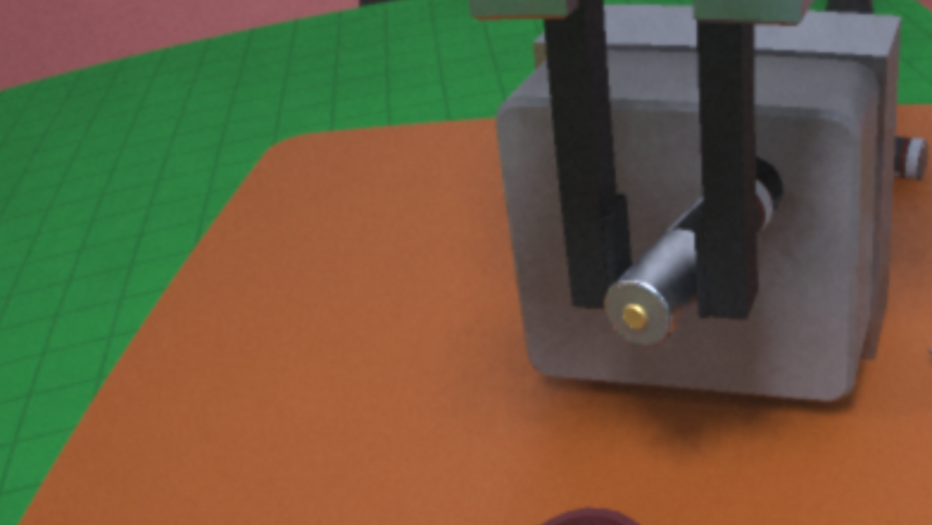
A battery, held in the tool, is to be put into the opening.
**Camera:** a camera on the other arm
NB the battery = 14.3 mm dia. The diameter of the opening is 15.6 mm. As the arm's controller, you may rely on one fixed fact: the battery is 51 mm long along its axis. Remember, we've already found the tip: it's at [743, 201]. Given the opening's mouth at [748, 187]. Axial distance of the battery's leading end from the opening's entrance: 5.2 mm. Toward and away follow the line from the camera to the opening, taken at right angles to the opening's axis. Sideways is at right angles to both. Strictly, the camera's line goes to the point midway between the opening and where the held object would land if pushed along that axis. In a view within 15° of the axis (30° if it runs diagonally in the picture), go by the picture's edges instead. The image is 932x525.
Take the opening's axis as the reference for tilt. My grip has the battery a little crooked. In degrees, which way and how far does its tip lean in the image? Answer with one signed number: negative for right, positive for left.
-10.6°
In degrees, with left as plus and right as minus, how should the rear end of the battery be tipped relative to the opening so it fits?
-10.6°
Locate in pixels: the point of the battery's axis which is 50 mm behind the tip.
[636, 314]
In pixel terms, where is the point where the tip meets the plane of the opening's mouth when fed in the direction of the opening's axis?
[748, 191]
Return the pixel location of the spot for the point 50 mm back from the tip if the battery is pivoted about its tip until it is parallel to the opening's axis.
[687, 321]
